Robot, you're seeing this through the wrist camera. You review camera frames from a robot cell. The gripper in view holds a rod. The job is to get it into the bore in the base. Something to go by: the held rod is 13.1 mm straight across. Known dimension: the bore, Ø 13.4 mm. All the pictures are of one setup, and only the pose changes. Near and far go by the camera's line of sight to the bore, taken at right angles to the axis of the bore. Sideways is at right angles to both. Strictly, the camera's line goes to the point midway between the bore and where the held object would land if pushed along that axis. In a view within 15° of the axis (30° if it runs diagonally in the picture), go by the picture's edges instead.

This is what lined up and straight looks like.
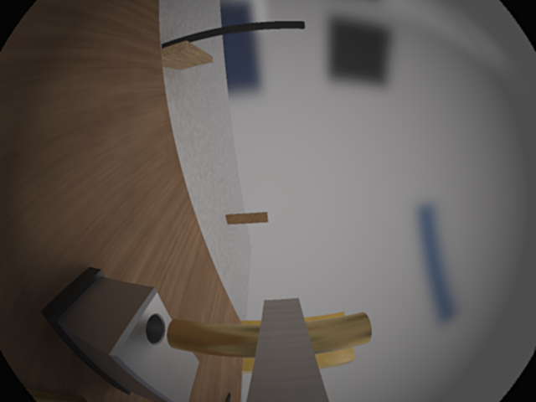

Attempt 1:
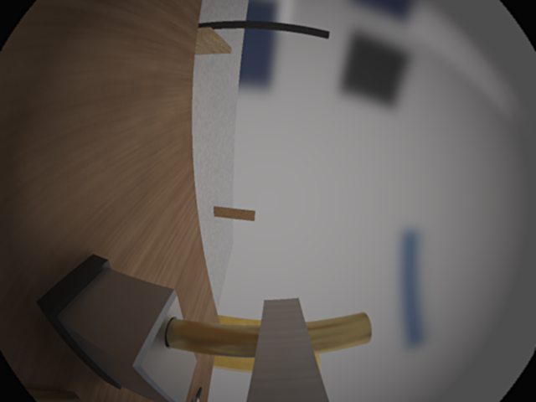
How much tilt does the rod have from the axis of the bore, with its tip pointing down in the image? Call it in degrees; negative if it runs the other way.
+5
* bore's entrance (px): (172, 333)
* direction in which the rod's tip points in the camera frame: [-1.00, 0.07, 0.03]

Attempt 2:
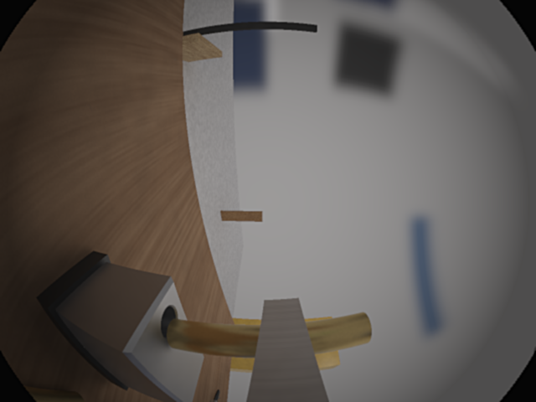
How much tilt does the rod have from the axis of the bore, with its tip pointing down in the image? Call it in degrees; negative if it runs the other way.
+3
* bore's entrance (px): (170, 322)
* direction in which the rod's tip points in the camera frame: [-1.00, 0.07, 0.03]

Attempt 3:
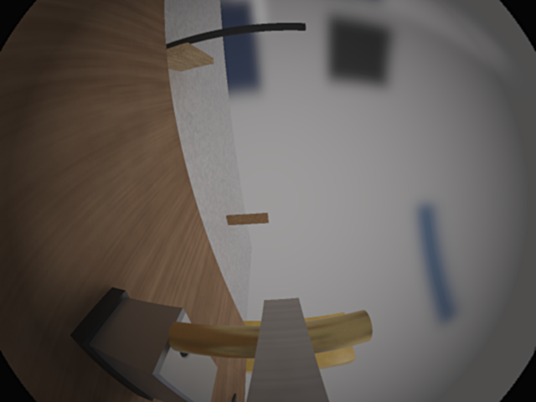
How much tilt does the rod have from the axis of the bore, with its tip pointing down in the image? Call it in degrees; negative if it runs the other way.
+1
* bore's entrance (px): (186, 344)
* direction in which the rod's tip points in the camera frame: [-0.99, 0.11, 0.05]

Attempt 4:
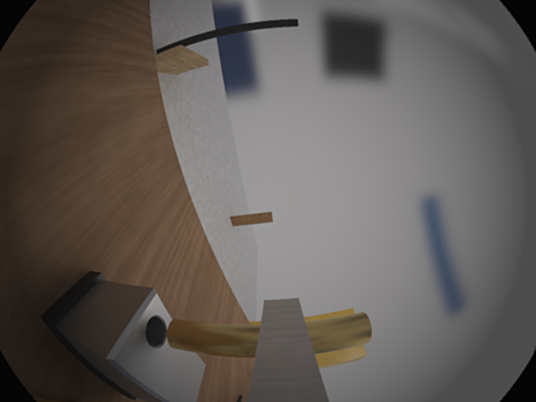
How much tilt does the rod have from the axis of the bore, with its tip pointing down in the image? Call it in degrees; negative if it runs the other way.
-1
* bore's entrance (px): (156, 332)
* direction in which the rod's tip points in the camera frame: [-1.00, 0.07, 0.03]

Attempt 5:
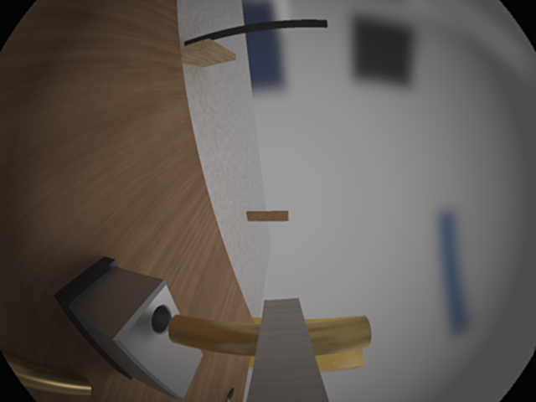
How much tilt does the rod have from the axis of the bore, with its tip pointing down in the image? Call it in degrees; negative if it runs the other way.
+3
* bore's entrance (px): (162, 319)
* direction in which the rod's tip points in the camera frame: [-0.99, 0.06, 0.10]
